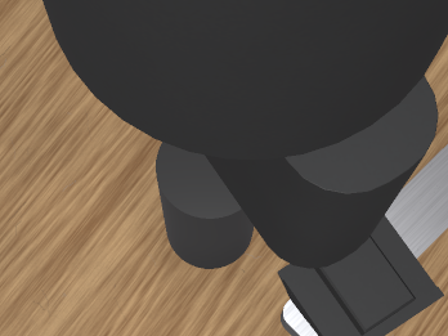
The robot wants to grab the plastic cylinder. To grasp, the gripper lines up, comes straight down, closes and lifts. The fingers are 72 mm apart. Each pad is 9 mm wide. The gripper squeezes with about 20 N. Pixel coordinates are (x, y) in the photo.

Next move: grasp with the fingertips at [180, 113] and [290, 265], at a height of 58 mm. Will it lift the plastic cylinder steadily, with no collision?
Yes
